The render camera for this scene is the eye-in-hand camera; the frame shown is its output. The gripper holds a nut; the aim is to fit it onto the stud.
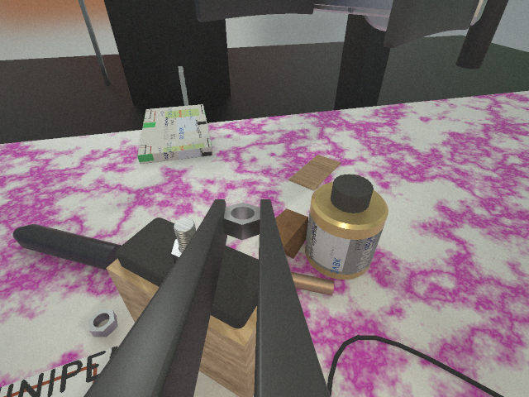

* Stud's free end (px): (184, 224)
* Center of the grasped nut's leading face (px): (242, 228)
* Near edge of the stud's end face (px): (184, 231)
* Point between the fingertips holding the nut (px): (243, 217)
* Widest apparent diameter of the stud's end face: 21 px
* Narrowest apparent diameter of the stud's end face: 13 px
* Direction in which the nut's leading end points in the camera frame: [-0.04, 0.87, 0.50]
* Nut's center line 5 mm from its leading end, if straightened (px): (241, 218)
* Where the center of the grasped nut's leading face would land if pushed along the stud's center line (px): (242, 230)
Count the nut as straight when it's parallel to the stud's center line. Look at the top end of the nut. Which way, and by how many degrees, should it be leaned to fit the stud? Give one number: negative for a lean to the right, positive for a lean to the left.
+5°
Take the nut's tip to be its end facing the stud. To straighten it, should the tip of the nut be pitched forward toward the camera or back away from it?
The tip should be pitched back away from the camera.
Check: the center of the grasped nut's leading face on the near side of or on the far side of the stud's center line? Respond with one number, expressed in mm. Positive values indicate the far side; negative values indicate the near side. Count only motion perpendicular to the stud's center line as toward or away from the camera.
-9
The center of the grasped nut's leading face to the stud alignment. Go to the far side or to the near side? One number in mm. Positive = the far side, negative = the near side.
9
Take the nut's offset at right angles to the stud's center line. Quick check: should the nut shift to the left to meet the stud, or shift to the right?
It should shift to the left.
